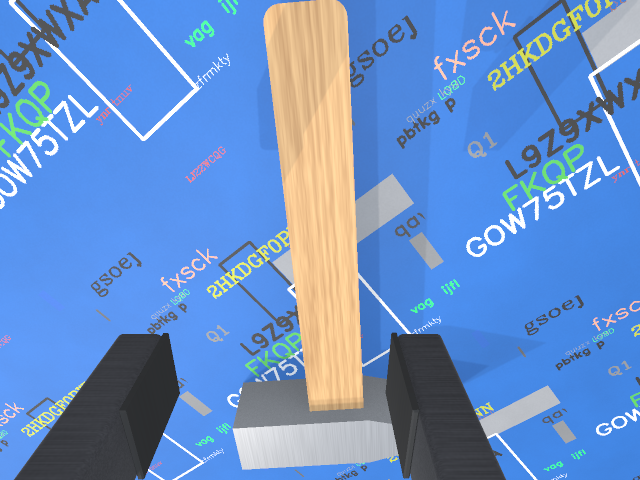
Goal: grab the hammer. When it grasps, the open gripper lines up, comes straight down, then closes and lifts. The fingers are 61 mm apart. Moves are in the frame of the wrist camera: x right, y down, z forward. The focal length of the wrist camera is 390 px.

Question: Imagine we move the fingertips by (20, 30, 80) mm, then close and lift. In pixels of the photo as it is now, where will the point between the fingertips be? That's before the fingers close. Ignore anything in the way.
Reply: (338, 373)

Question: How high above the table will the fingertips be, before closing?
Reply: 15 mm

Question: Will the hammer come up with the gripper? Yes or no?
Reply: Yes

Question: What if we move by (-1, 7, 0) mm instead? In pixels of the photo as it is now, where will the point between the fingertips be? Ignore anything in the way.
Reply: (276, 389)

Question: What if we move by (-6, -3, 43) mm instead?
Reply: (277, 320)

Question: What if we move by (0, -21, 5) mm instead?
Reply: (283, 289)

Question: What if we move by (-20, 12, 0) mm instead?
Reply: (210, 405)

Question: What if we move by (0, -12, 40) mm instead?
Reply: (291, 300)
